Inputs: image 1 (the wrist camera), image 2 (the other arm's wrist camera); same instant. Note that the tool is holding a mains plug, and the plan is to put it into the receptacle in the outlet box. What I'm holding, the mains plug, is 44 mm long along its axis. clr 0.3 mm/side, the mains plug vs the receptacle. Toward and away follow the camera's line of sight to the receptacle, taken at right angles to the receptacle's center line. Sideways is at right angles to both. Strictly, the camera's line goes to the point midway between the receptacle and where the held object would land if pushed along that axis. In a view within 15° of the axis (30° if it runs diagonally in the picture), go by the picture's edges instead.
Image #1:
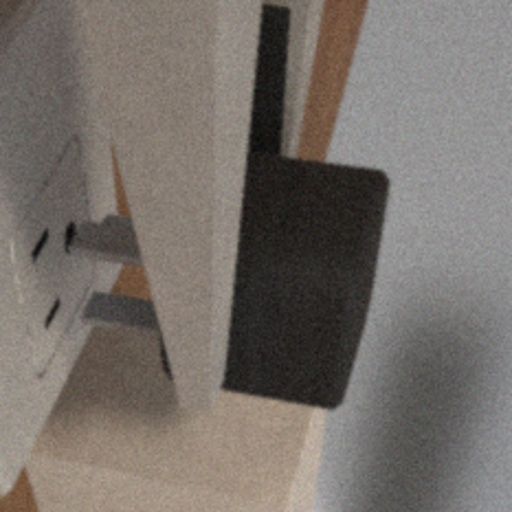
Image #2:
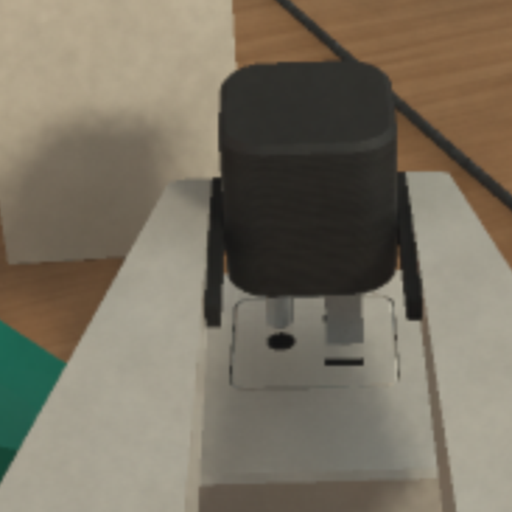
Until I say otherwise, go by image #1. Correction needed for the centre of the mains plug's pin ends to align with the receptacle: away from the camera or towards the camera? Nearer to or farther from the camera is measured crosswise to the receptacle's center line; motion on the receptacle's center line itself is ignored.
Away
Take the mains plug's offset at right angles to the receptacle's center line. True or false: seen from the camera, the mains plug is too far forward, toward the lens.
True
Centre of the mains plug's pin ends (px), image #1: (91, 252)
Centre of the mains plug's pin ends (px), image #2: (313, 321)
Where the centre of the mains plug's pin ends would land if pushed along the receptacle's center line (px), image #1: (55, 246)
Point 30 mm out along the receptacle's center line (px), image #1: (236, 292)
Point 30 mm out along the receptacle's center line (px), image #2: (309, 196)
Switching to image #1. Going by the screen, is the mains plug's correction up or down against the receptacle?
The correction is down on the screen.
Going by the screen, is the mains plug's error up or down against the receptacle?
The error is up on the screen.
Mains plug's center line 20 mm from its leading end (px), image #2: (310, 225)
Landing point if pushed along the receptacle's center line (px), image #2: (314, 349)
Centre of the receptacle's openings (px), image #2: (314, 340)
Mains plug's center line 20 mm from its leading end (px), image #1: (213, 272)
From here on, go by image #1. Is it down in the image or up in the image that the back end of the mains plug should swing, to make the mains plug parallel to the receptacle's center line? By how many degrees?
1° down
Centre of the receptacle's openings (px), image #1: (57, 260)
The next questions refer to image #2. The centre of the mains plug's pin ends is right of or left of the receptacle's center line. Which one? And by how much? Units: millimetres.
0.0 mm
